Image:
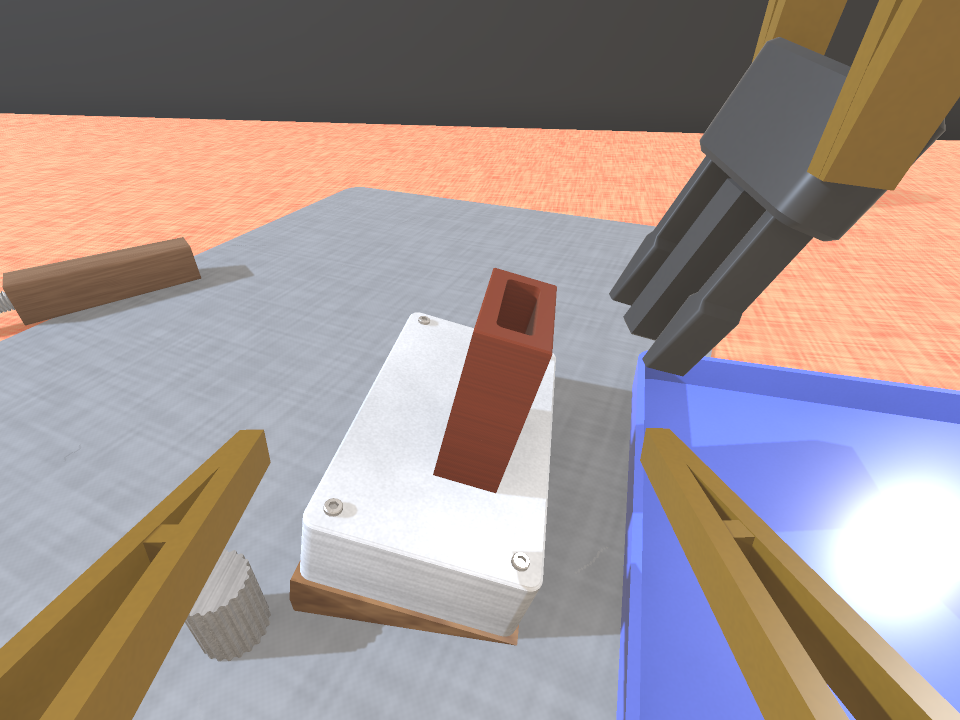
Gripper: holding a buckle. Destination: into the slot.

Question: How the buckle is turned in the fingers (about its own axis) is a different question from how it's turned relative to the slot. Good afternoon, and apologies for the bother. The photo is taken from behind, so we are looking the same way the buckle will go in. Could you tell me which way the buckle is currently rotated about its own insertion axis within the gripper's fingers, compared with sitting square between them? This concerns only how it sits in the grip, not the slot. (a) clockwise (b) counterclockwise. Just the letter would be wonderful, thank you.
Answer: b
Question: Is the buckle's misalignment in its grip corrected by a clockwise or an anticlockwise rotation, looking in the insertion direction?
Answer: Clockwise
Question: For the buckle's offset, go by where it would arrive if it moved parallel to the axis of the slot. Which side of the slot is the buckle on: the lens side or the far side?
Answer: the lens side
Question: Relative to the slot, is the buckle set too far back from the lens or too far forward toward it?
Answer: Too far forward toward the lens, 17 mm.
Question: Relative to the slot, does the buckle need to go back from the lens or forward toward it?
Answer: Back from the lens, 17 mm.
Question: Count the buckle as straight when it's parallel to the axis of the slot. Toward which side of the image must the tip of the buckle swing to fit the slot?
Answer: Right
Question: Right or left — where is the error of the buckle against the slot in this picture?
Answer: Right
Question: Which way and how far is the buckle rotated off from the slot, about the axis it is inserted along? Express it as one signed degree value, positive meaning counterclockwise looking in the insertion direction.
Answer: +18°
